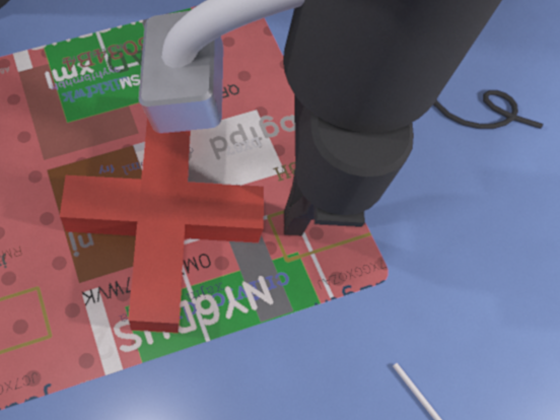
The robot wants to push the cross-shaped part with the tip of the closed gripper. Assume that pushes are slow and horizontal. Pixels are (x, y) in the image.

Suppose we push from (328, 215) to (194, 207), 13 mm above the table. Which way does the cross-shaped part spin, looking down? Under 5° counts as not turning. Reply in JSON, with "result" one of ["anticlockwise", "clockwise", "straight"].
{"result": "straight"}
